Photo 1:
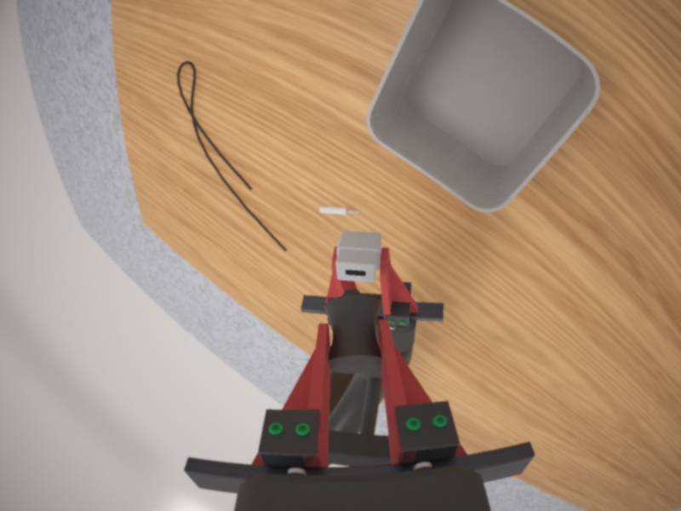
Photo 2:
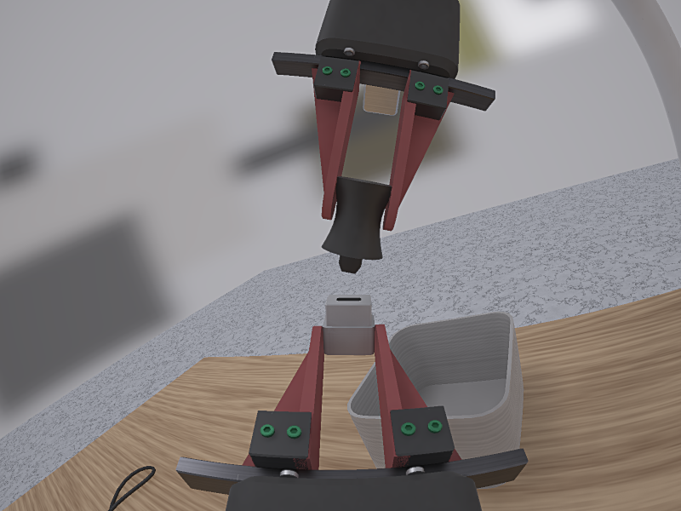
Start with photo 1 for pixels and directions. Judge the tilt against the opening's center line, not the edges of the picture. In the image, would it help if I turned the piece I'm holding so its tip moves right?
Yes
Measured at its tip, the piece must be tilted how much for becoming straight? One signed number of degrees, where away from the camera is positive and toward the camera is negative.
+2°
